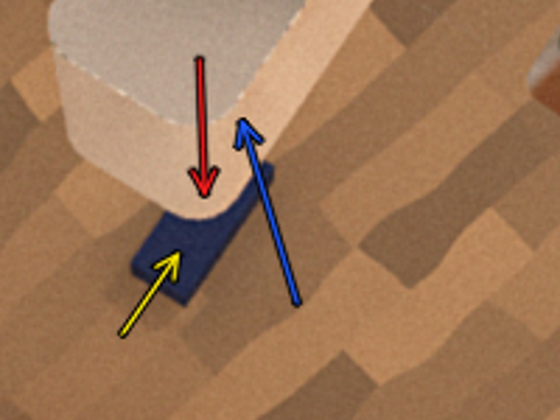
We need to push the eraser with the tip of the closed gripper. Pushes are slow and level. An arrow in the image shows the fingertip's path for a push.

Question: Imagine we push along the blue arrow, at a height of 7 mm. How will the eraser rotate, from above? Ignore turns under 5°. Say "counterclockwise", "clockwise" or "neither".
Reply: counterclockwise

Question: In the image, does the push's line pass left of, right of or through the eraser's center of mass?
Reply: Right of it

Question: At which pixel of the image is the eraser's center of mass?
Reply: (202, 220)

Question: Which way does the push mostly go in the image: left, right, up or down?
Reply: up

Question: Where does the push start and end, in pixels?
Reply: From (297, 302) to (242, 122)
